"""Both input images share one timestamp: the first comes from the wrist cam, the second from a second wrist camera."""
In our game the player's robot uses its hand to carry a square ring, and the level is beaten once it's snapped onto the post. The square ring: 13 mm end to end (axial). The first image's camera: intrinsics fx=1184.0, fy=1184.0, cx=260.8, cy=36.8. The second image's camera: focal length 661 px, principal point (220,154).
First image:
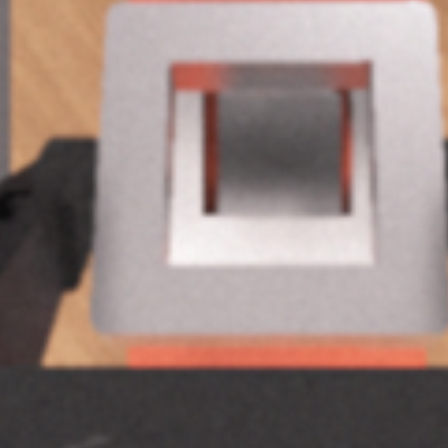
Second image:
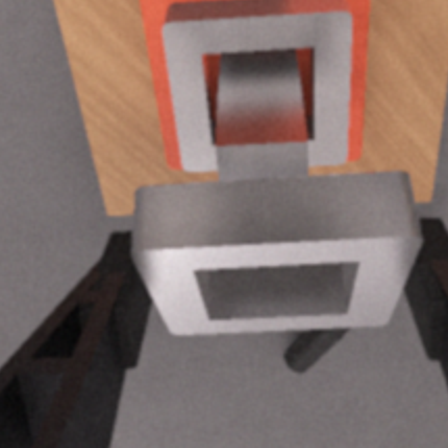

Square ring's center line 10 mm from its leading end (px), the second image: (275,279)
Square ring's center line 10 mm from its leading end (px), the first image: (270,164)
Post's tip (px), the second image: (263,180)
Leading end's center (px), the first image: (271,182)
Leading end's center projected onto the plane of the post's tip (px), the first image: (270,169)
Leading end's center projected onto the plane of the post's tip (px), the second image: (269,172)
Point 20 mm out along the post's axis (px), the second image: (265,238)
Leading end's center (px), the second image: (272,235)

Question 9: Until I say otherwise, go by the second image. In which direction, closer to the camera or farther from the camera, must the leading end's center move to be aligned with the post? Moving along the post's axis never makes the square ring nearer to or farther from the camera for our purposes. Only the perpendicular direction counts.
Farther

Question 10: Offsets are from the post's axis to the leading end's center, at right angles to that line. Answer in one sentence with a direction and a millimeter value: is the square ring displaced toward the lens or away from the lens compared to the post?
It is displaced 2.3 mm toward the lens.

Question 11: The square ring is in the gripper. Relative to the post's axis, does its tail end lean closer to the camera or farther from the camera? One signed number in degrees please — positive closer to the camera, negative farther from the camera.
-22

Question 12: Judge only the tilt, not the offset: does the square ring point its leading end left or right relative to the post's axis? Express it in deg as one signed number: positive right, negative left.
-1
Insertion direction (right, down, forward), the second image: [0.03, -0.60, 0.80]
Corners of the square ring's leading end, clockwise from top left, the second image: (132,185), (411,168), (378,272), (173,283)
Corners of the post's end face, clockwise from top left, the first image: (218,95), (341,95), (341,218), (218,218)
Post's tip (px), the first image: (279,156)

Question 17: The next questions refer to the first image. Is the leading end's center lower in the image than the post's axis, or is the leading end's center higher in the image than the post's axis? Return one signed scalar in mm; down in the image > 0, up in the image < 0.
2.3

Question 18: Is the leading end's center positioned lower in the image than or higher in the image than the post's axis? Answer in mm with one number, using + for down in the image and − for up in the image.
2.3
